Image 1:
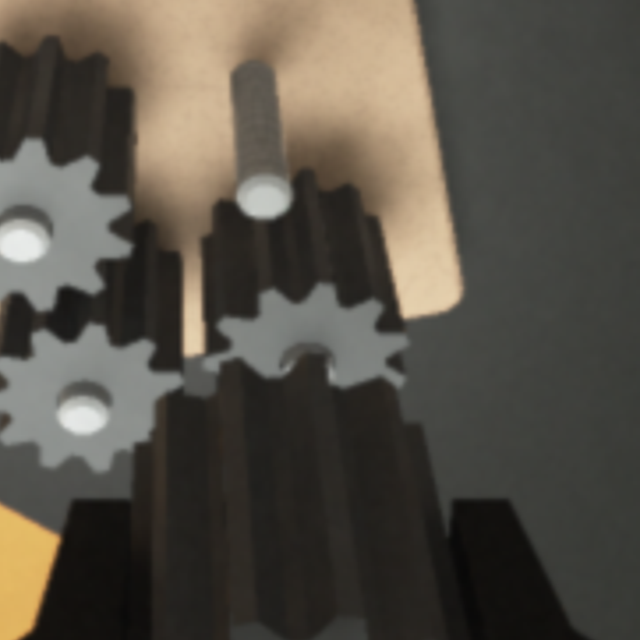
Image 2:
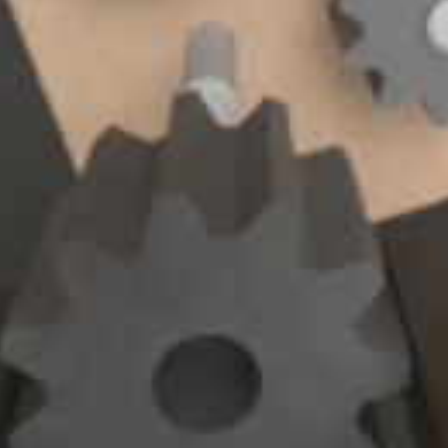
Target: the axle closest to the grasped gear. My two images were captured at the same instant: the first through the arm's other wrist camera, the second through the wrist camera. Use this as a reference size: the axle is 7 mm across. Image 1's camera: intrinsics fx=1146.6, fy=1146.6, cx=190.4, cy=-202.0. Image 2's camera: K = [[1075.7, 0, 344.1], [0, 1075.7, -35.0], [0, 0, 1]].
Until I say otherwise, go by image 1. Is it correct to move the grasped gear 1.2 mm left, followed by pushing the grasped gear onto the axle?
Not yet. That move goes the wrong way. Tilt the grasped gear's back end 3° to the near side, pivoting on its leading end. Move the grasped gear 1.2 mm right. Then guide it straight on.
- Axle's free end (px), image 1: [265, 201]
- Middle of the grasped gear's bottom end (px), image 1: [278, 453]
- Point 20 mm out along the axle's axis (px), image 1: [278, 329]
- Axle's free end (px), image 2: [208, 107]
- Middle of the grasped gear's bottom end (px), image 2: [214, 240]
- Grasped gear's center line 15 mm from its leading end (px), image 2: [210, 325]
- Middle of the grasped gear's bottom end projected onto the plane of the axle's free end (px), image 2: [217, 103]
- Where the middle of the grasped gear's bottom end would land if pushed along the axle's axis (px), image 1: [255, 204]
